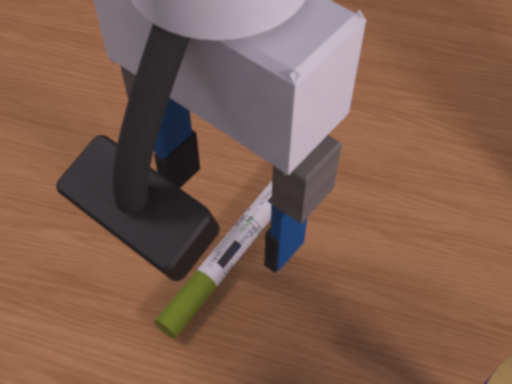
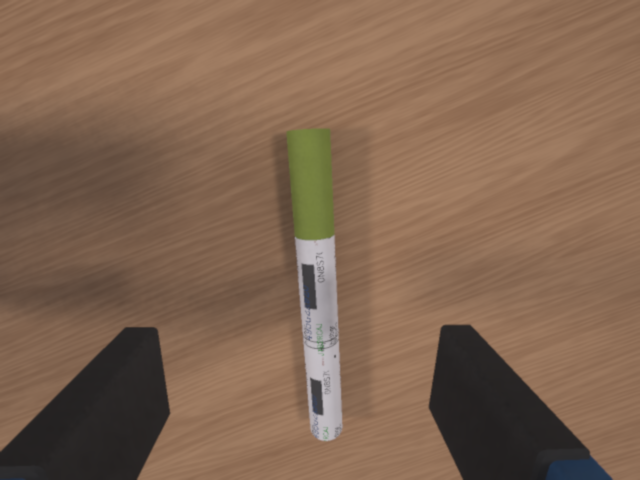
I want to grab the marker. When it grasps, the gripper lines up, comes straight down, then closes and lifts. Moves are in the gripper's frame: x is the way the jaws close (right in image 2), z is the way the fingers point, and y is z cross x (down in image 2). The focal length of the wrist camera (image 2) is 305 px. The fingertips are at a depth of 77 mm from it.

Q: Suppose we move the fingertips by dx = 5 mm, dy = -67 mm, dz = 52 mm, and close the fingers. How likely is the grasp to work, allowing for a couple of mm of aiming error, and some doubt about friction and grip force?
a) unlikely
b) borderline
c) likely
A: b
